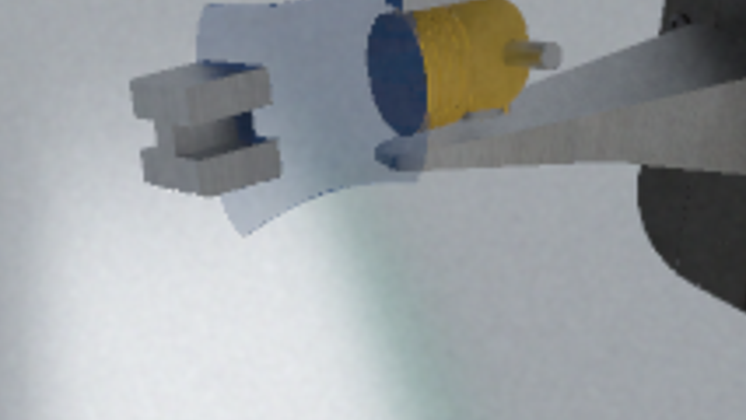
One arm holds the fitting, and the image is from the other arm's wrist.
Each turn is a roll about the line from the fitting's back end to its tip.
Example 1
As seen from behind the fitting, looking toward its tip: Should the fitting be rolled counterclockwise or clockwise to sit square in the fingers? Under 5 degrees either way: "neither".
counterclockwise
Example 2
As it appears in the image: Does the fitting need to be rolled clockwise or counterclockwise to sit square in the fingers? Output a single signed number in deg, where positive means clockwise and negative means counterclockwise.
16
